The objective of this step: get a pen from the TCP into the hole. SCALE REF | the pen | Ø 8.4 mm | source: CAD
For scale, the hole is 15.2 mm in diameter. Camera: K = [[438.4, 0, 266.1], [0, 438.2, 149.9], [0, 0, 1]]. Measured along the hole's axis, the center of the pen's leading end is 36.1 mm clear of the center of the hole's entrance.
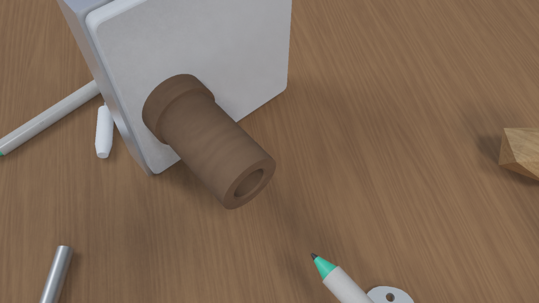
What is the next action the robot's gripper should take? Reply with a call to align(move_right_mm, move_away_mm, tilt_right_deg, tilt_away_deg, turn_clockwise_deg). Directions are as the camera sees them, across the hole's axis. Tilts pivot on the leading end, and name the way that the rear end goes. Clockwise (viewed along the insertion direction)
align(1.3, -1.8, 0, 0, 0)
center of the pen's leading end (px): [311, 253]
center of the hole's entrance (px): [250, 184]
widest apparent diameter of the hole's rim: 38 px
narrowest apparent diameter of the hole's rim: 15 px
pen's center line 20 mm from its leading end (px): [351, 295]
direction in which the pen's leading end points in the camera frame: [-0.65, -0.64, 0.42]
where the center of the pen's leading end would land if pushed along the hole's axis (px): [249, 187]
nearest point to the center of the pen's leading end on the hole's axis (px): [313, 250]
